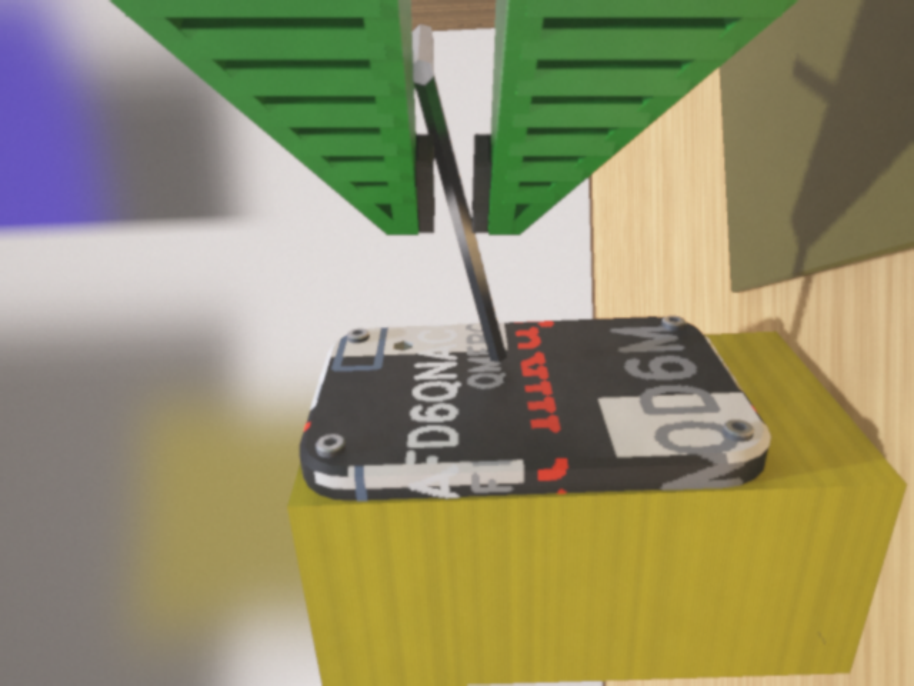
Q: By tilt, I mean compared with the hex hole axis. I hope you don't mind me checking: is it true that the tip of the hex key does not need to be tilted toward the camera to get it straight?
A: No
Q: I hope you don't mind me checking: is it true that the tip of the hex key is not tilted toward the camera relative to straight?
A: Yes
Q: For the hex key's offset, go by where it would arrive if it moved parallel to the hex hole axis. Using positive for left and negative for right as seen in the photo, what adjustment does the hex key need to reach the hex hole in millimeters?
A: +16.9 mm
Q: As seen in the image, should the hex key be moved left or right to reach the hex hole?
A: Left
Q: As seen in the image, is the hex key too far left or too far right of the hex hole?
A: Too far right
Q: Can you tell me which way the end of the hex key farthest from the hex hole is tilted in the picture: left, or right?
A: Left
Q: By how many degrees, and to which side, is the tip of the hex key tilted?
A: 12° to the right
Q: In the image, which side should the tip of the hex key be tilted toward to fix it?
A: Left
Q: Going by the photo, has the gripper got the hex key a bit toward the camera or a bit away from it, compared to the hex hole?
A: A bit toward the camera, 10.3 mm.
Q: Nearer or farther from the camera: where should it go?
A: farther
